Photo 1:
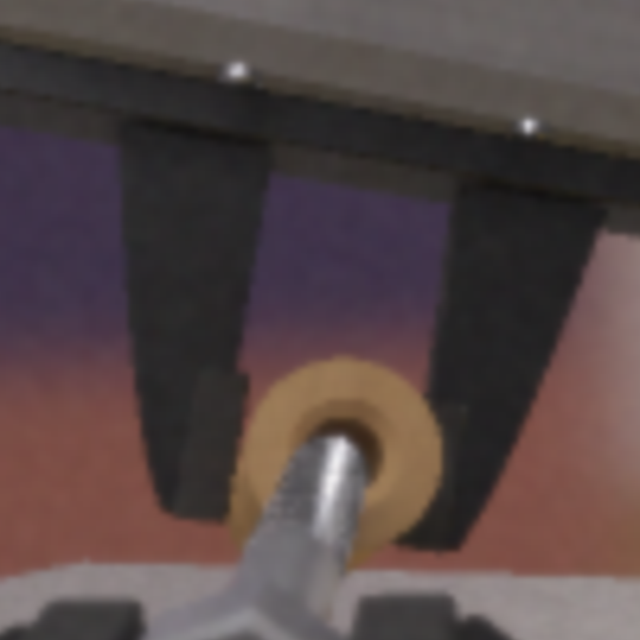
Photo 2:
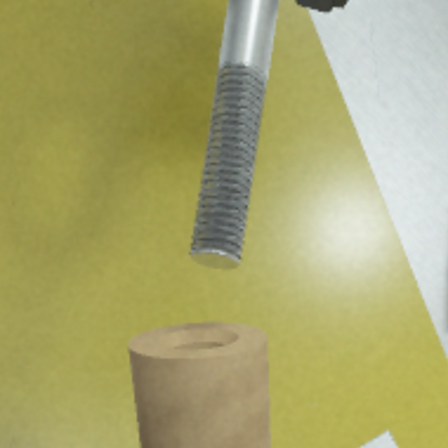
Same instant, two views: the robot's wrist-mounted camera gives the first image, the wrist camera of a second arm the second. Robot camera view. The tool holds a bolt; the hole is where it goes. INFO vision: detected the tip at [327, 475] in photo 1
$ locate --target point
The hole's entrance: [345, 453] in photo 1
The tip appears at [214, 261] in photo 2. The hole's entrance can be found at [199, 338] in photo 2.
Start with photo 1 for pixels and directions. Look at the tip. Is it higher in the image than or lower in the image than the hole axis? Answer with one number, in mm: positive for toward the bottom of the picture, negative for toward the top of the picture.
4
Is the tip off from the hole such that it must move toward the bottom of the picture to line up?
no
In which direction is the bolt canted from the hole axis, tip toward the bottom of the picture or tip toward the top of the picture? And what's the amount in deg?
up, 25°
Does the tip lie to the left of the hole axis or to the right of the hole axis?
left
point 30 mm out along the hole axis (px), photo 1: [388, 393]
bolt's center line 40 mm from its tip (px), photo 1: [269, 629]
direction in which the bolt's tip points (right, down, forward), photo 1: [-0.02, -0.16, 0.99]
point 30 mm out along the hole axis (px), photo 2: [182, 114]
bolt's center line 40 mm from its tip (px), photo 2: [251, 15]
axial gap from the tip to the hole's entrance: 11 mm
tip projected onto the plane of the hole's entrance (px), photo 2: [219, 330]
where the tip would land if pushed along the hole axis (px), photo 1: [316, 491]
